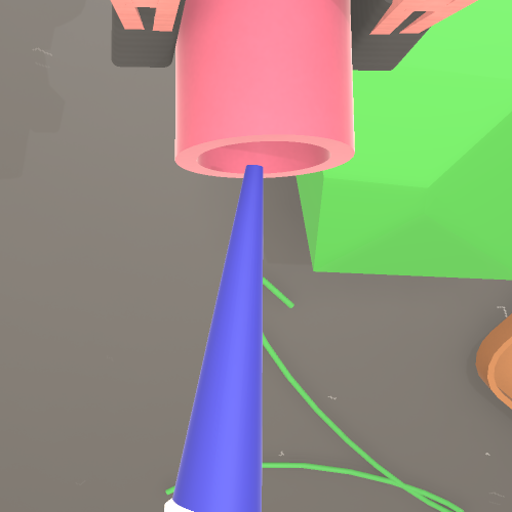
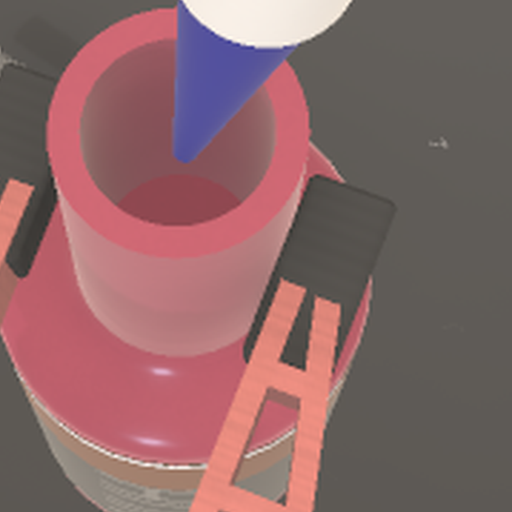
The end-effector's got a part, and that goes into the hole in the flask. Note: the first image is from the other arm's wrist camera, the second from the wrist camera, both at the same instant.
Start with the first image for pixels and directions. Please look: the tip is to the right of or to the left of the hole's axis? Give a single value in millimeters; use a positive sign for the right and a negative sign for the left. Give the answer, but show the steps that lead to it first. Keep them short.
Tip at (254, 166), hole at (262, 158)
Gap along the axis ≈ 1.6 mm
Pushed straight in, it lands at (254, 155)
Its miss has a component of 8.0 px to the left
Scale that way ≈ 7.38 px/mm
Offset = 8.0 / 7.38 = 1.1 mm
Final answer: -1.1
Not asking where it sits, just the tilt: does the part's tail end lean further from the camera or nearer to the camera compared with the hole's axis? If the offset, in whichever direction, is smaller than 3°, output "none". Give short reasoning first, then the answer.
Tip at (254, 166)
30 mm back along its center line: (230, 385)
If it were straight, that would be at (257, 388)
The difference has a component of 0.3 px further from the camera
At about 0.47 px/mm, that's 0.3 / 0.47 = 0.6 mm
Its tail end leans asin(0.6 / 30) = 1° that way, so its tip points nearer to the camera
Final answer: none
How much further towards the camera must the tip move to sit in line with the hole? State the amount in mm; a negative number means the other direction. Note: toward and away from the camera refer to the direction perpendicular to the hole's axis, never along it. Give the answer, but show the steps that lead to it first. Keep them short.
The first image: tip at (254, 166), hole at (262, 158)
The second image: tip at (185, 150), hole at (177, 131)
Let g be the gap along the axis, d the offset away from the first image's camera, and s the offset to the right in the first image
s ≈ -1.1 mm
In the first image it looks 1.0 mm out along the axis: 0.97 g + 0.24 d = 1.0
In the second image it looks -1.8 mm out along the axis: 0.3 g + 0.94 d + 0.17 s = -1.8
Solving: g = 1.6 mm, d = -2.2 mm
Final answer: -2.2
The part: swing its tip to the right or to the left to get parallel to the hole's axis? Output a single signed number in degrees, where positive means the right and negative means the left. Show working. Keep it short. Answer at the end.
Tip at (254, 166)
30 mm back along its center line: (230, 385)
If it were straight, that would be at (257, 388)
The difference has a component of 27.4 px to the left
At about 7.68 px/mm, that's 27.4 / 7.68 = 3.6 mm
Its tail end leans asin(3.6 / 30) = 7° that way, so its tip points to the right
Final answer: -7
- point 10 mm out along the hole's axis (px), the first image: (263, 229)
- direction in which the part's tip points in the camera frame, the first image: [0.13, -0.99, 0.09]
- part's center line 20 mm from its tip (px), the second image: (214, 80)
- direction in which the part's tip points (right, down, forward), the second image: [-0.02, 0.20, 0.98]
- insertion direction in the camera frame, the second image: [0.10, 0.20, 0.97]
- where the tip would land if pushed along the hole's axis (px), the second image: (185, 155)
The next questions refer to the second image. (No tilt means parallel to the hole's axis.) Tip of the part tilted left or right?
Left
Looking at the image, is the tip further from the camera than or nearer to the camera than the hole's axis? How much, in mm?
2.3 mm nearer
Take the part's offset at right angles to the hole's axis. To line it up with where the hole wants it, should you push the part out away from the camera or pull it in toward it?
Push out
